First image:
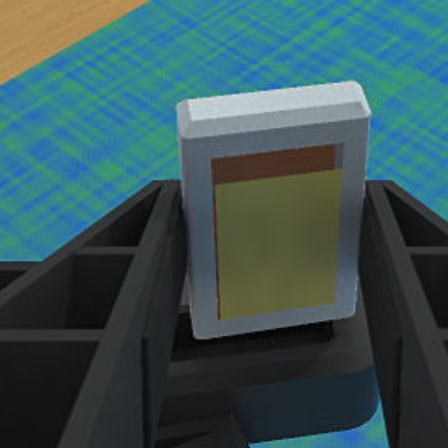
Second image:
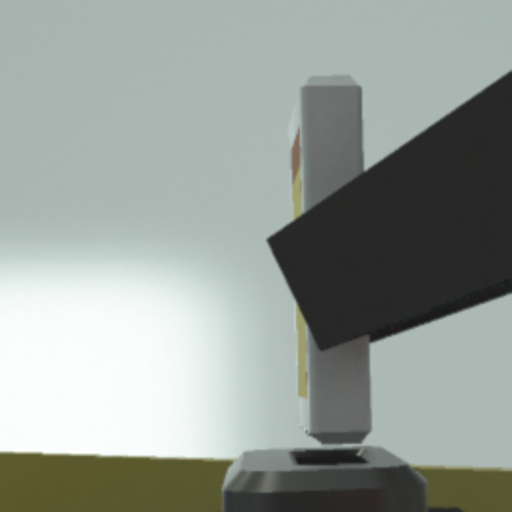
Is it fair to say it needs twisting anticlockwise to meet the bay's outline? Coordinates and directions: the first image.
No

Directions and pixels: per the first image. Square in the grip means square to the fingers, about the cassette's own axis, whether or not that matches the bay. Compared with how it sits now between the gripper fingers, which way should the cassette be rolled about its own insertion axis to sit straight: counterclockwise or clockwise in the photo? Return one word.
clockwise

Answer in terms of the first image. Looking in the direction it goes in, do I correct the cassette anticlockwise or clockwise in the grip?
clockwise

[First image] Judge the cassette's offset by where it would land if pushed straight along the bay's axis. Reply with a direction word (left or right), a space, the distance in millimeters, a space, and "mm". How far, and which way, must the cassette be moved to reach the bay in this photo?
left 3.4 mm

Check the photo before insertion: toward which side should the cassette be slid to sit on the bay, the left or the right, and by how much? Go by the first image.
The left, 3.4 mm
